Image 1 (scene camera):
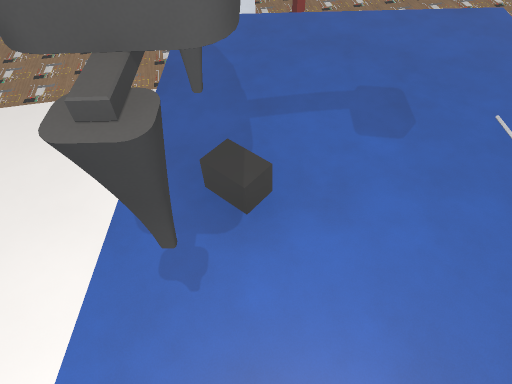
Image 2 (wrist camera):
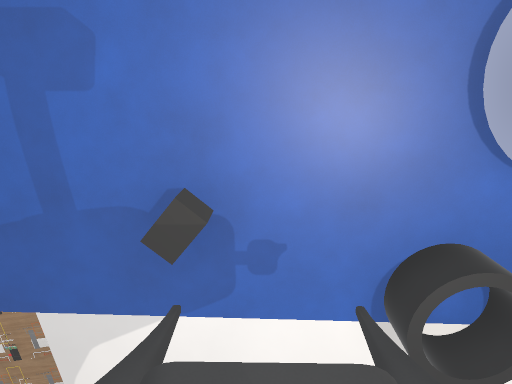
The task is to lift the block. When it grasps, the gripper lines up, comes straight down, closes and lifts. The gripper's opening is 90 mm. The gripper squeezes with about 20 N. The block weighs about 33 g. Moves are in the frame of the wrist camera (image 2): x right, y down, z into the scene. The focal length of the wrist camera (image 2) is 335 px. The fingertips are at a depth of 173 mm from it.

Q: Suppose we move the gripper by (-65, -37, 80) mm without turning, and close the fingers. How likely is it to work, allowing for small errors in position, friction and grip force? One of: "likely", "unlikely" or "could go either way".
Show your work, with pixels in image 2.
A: Open fingertips: (118, 223) and (237, 223)
Their height above the table: 18 mm
Way in: clear.
The fingers overlap it by 12 mm from their tips.
Width at the pads: 41 mm
Once gripped, the pads press on it about 20° from head-on.
Weight: about 33 g
Center of mass: (178, 225), 3 mm horizontally from the middle of where it's gripped
The pads can hold that.
Answer: likely

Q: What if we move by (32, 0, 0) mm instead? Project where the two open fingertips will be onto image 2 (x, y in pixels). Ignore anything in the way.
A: (242, 308) and (418, 310)

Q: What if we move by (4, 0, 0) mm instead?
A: (189, 308) and (363, 310)

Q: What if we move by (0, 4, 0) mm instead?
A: (182, 316) and (356, 318)

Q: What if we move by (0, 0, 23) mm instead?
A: (189, 294) and (343, 295)

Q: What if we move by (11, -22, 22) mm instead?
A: (207, 258) and (362, 258)

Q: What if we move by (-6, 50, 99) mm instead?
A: (201, 327) and (312, 328)
